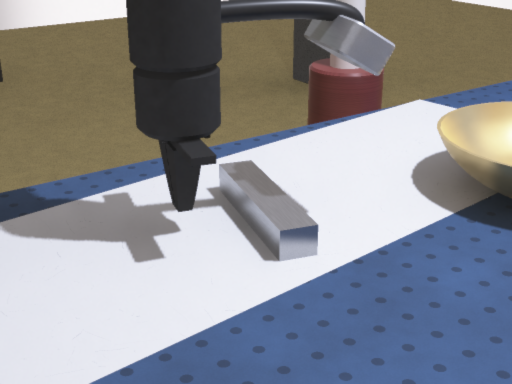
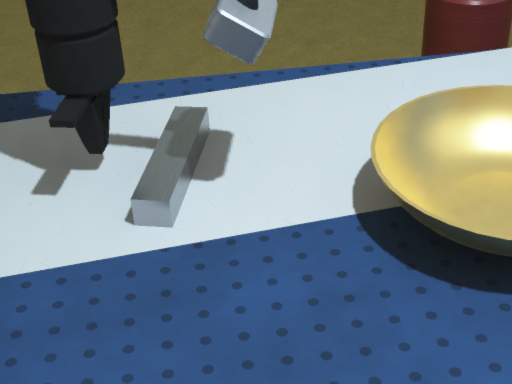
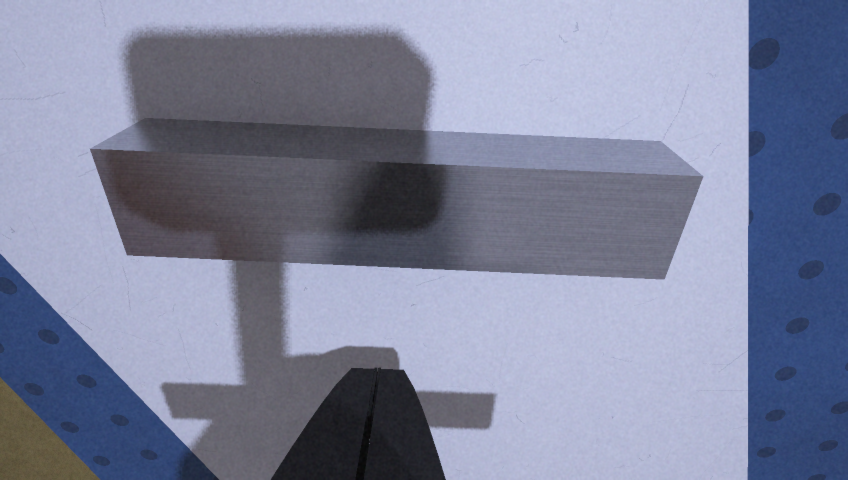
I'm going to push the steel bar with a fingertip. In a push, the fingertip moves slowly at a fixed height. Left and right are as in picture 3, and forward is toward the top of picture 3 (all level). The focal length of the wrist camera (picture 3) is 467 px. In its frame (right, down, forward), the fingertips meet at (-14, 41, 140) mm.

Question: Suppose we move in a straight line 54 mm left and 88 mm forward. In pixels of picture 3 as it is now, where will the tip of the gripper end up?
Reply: (91, 70)

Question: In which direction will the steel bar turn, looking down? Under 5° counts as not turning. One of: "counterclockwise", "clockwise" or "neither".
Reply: clockwise
